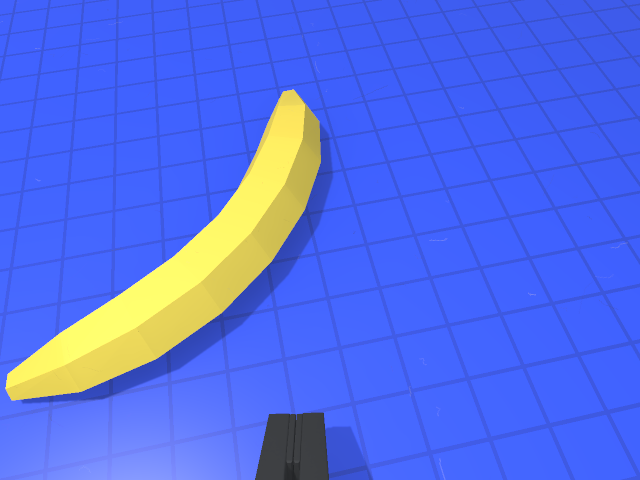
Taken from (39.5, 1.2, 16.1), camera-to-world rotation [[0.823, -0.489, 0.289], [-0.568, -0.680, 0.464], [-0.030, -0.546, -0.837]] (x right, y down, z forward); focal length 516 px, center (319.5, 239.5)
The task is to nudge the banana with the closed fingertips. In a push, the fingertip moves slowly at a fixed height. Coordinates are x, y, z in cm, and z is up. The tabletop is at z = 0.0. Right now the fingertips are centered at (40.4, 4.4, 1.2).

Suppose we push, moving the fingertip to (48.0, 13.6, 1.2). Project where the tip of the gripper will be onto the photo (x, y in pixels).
(330, 126)

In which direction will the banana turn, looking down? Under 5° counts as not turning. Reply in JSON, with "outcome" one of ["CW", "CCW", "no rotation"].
{"outcome": "no rotation"}
